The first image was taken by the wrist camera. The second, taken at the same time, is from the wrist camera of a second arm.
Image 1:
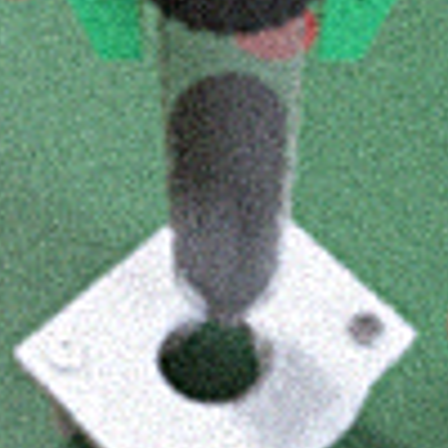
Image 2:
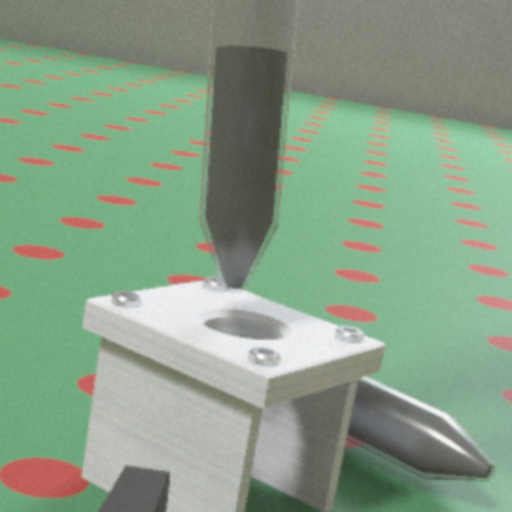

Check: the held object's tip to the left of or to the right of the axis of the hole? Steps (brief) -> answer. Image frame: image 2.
Bottom at (233, 289), hole at (244, 323)
Gap along the axis ≈ 6.0 mm
Pushed straight in, it lands at (228, 318)
Its miss has a component of 16.6 px left
Scale that way ≈ 4.99 px/mm
Offset = 16.6 / 4.99 = 3.3 mm
Answer: left
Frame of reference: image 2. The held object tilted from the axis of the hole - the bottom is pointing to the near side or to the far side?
far side
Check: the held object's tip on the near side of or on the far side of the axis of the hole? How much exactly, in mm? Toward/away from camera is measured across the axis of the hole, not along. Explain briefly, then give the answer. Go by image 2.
Image 2: bottom at (233, 289), hole at (244, 323)
Image 1: bottom at (227, 316), hole at (209, 351)
Let g be the gap along the axis, d the offset away from image 2's camera, and s the offset to the right in image 2
s ≈ -3.3 mm
In image 2 it looks 6.3 mm out along the axis: 0.96 g + 0.29 d = 6.3
In image 1 it looks 1.9 mm across the axis (right is positive): 1.0 d - 0.02 s = 1.9
Solving: g = 6.0 mm, d = 1.8 mm
Answer: far side, 1.8 mm
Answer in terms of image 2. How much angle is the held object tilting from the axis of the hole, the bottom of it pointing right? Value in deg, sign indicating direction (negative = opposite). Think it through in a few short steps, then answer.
Bottom at (233, 289)
50 mm back along its center line: (252, 36)
If it were straight, that would be at (275, 37)
The difference has a component of 22.5 px left
At about 5.36 px/mm, that's 22.5 / 5.36 = 4.2 mm
Its top leans asin(4.2 / 50) = 5° that way, so its bottom points right
Answer: 5
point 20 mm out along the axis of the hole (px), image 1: (217, 294)
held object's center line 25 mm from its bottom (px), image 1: (228, 222)
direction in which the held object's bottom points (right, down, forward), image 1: [0.00, 0.64, 0.77]
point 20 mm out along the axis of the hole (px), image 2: (261, 227)
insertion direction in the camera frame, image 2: [-0.16, 0.95, 0.25]
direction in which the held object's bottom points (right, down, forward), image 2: [-0.08, 0.94, 0.32]
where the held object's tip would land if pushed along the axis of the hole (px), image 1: (225, 333)
